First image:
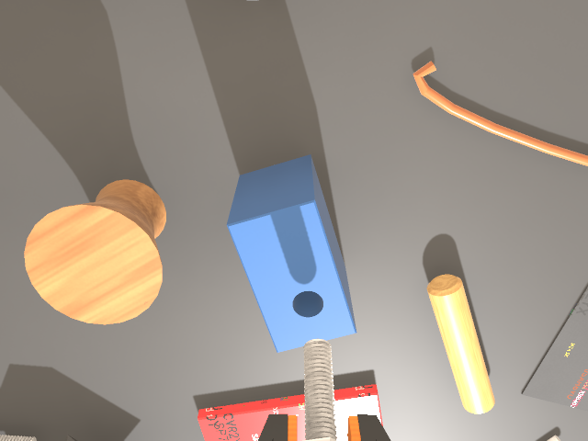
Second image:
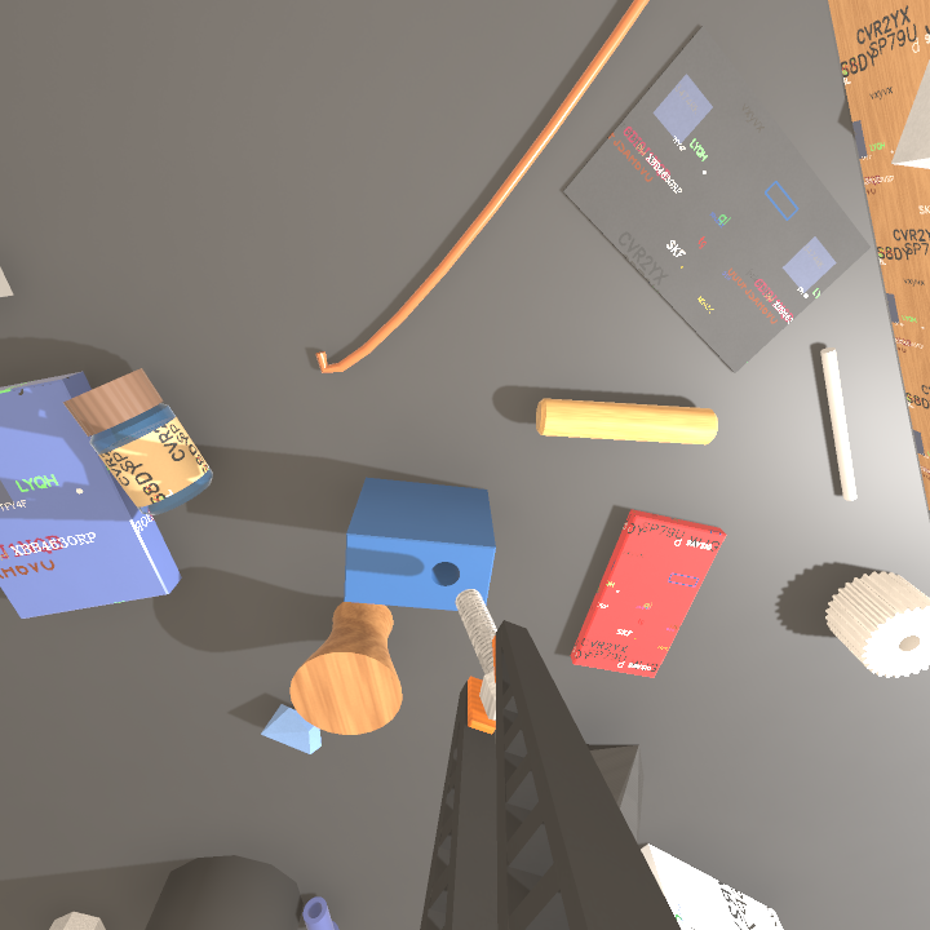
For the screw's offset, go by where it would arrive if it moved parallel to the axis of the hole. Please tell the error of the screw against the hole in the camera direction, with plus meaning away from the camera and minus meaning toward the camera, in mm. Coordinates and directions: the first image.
+6.3 mm
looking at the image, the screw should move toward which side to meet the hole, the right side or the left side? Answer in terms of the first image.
the left side
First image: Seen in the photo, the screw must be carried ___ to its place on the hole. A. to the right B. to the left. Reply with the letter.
B
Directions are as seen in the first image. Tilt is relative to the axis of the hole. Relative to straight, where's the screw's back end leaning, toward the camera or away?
It's leaning away from the camera.
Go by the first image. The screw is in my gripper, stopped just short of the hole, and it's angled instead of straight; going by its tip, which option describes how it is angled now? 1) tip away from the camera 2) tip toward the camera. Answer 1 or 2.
2
